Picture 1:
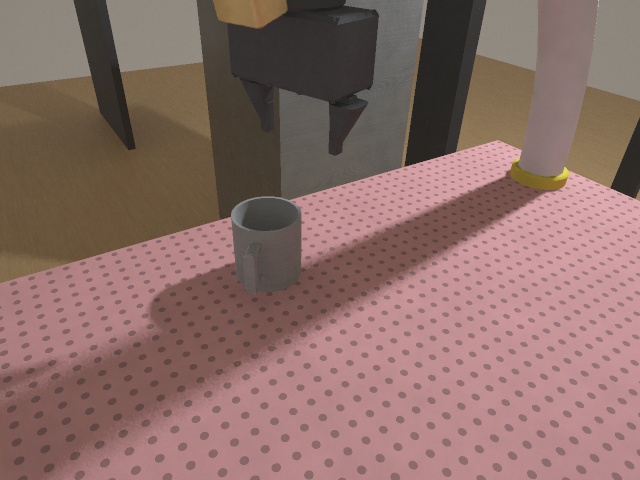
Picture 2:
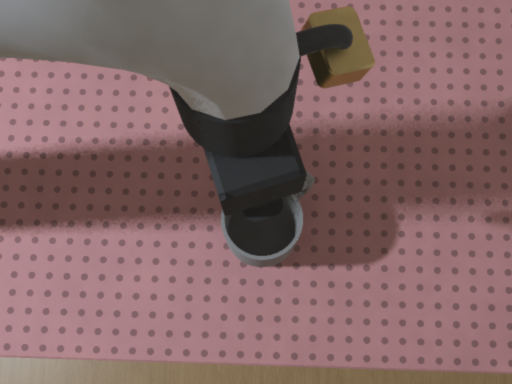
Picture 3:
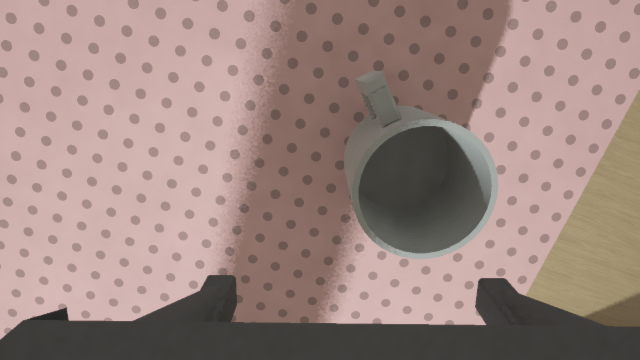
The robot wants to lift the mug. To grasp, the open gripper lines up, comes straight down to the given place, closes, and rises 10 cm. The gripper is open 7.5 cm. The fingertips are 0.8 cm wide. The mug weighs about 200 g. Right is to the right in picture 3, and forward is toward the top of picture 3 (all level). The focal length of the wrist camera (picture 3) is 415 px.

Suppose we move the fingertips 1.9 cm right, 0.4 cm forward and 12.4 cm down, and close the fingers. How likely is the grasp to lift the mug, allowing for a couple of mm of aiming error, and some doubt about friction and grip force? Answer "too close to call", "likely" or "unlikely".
likely
